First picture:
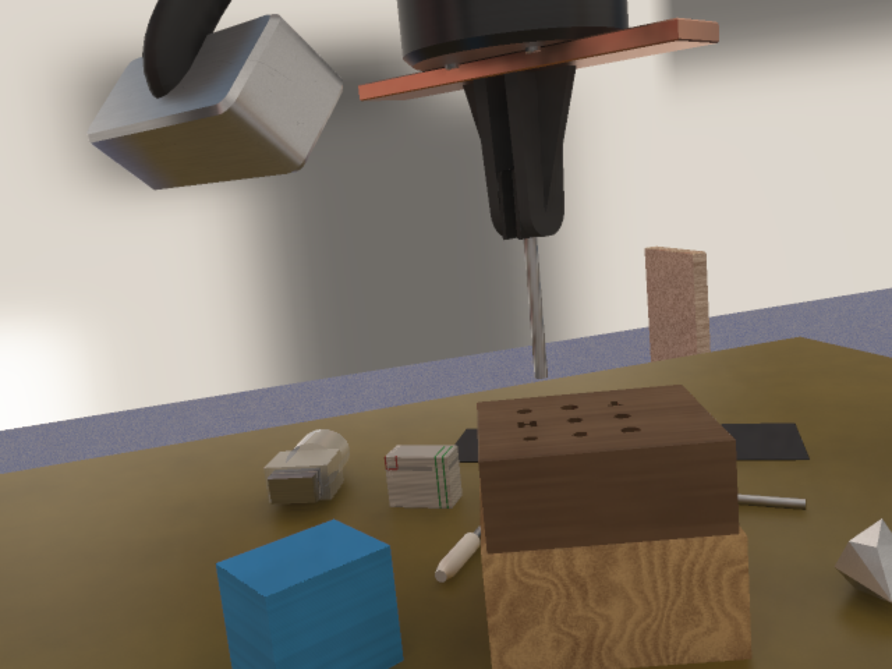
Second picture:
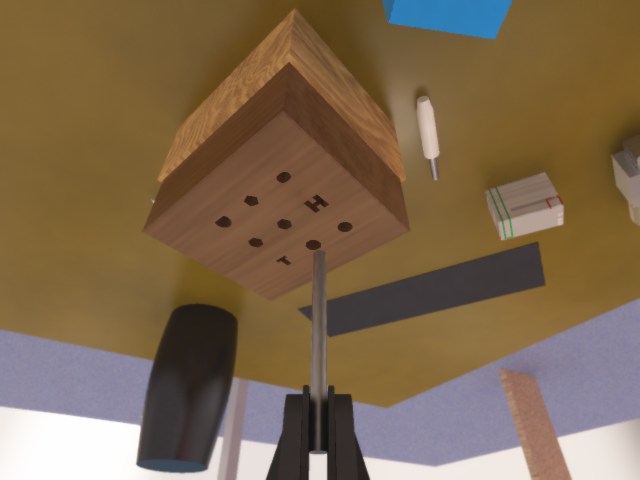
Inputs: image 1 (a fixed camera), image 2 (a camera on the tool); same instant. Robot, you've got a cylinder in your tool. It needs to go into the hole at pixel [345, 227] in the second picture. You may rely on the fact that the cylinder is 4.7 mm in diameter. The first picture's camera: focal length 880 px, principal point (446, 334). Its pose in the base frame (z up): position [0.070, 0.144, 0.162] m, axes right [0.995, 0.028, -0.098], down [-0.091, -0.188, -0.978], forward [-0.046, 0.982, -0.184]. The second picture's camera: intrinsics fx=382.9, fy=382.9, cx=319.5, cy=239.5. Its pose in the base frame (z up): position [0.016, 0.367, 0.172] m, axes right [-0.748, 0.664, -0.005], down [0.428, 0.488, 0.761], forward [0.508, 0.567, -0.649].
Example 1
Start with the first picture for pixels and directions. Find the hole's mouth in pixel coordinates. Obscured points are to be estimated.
(524, 411)
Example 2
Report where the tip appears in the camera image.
(541, 377)
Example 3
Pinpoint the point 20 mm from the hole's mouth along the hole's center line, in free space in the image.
(519, 358)
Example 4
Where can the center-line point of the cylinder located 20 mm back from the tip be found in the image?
(536, 321)
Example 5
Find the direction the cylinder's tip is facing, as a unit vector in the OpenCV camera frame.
[0.10, 0.98, 0.18]
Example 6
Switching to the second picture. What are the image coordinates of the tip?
(319, 254)
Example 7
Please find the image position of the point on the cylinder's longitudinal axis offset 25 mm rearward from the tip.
(319, 316)
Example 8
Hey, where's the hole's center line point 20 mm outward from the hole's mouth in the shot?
(347, 269)
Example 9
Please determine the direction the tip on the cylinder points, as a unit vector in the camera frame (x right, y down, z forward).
[0.01, -0.76, 0.65]
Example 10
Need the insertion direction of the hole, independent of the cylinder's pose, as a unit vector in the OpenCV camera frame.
[0.01, -0.76, 0.65]
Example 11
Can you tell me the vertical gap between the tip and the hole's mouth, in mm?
13.9
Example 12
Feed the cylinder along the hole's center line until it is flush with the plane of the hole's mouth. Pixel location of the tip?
(319, 225)
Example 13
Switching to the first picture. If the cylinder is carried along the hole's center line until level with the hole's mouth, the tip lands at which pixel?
(544, 415)
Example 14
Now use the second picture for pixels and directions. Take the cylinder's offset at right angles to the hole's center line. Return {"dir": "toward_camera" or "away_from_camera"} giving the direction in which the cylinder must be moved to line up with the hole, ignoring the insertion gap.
{"dir": "away_from_camera"}
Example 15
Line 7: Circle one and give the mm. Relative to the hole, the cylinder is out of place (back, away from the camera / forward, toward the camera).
Forward, toward the camera, 1.2 mm
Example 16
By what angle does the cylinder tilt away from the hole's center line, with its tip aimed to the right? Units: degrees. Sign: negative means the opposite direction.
0.0
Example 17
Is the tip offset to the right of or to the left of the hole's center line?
left
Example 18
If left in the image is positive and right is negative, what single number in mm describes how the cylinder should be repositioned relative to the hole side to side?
-9.6 mm
